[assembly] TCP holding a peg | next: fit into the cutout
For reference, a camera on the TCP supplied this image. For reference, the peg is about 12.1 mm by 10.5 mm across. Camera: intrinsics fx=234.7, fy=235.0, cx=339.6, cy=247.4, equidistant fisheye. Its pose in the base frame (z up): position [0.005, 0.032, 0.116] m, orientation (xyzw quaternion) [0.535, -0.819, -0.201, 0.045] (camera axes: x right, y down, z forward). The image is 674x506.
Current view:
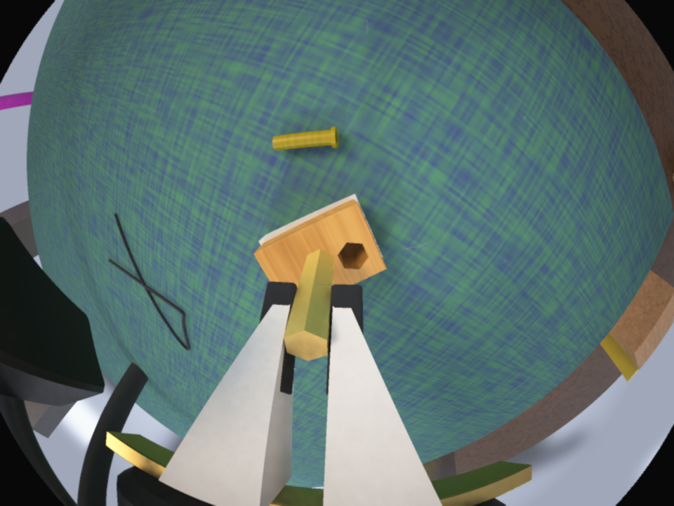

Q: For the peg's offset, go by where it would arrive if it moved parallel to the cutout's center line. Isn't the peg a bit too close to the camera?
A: Yes

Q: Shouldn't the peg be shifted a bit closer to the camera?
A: No

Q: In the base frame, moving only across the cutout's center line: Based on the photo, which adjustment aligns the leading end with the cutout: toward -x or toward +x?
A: -x

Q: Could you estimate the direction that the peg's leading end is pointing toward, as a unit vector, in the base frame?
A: [0.12, 0.08, -0.99]

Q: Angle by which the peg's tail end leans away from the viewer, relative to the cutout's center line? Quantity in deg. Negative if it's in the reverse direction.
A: 9

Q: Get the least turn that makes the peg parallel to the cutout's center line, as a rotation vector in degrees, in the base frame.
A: [8, 6, 1]

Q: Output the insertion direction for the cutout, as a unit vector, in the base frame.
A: [0.00, 0.22, -0.97]

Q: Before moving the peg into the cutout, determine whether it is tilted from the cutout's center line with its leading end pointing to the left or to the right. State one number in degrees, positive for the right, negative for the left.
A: 6

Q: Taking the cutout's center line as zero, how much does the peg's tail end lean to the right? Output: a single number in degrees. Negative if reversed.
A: -6

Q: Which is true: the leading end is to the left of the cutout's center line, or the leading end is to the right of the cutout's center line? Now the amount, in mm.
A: left, 14 mm

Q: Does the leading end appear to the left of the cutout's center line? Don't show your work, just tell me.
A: yes
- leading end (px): (320, 262)
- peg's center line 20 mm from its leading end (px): (315, 293)
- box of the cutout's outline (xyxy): [338, 242, 367, 269]
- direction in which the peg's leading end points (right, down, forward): [0.02, -0.44, 0.90]
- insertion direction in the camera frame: [-0.06, -0.29, 0.96]
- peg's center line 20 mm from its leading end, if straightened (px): (319, 284)
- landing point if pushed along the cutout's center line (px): (321, 253)
